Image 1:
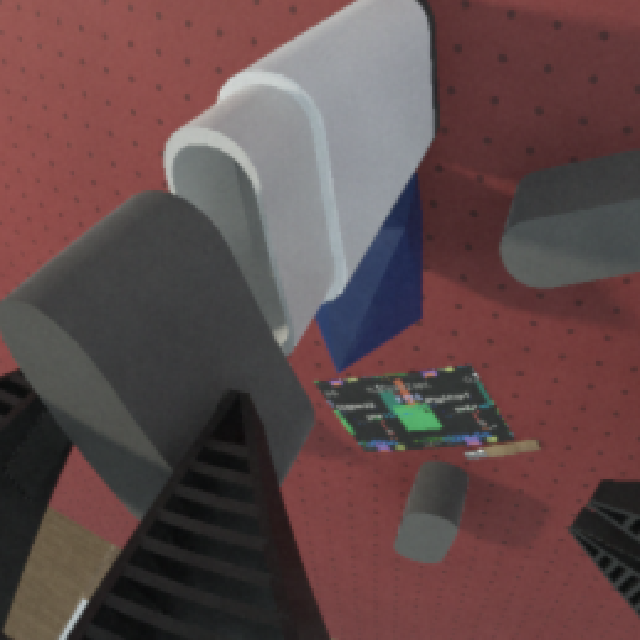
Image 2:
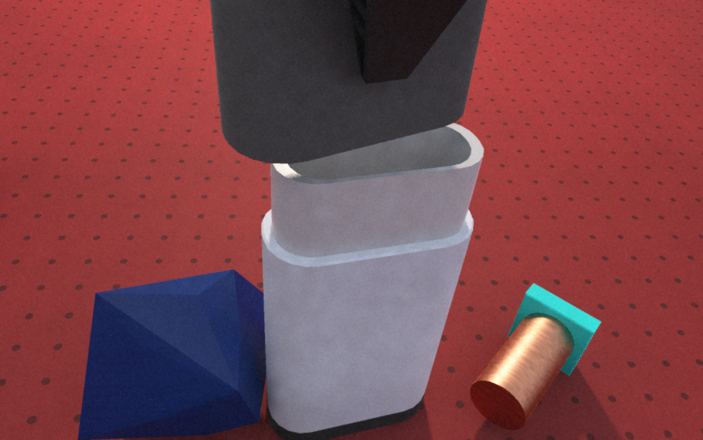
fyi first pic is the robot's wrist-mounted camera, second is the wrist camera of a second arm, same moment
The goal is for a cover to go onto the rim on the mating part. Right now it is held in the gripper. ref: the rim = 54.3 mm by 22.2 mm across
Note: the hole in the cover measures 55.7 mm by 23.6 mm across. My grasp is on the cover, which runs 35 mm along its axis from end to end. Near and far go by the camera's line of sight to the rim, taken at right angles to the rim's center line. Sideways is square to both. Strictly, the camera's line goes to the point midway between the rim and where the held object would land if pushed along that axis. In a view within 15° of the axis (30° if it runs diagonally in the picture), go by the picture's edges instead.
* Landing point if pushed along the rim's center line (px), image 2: [346, 155]
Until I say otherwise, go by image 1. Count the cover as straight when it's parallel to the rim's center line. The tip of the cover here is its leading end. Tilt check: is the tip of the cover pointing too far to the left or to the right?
right
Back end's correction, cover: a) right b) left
a
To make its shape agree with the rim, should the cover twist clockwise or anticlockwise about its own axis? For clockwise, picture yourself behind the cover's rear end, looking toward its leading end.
Clockwise
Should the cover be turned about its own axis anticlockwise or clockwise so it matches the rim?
Clockwise
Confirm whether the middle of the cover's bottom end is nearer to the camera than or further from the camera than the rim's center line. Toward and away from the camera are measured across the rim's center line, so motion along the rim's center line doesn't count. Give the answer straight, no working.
Further
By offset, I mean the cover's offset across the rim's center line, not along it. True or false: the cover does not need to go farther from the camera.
True
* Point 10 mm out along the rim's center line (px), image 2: [384, 114]
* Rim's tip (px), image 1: [229, 255]
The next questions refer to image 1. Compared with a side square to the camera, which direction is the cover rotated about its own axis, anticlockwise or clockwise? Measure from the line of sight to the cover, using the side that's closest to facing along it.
Clockwise
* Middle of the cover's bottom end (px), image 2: [349, 115]
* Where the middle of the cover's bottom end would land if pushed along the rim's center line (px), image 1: [243, 293]
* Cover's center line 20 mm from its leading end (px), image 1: [162, 395]
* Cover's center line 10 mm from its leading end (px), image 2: [352, 75]
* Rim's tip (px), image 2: [379, 149]
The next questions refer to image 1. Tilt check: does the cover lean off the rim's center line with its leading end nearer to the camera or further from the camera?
Nearer
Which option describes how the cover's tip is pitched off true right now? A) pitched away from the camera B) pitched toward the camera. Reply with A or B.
B
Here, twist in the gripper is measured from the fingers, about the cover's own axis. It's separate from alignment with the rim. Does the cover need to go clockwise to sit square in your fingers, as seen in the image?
Yes
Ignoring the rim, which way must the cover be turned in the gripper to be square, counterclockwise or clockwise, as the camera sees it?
It must be turned clockwise in the gripper.
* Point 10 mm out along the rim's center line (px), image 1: [204, 284]
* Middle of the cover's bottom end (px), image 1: [218, 326]
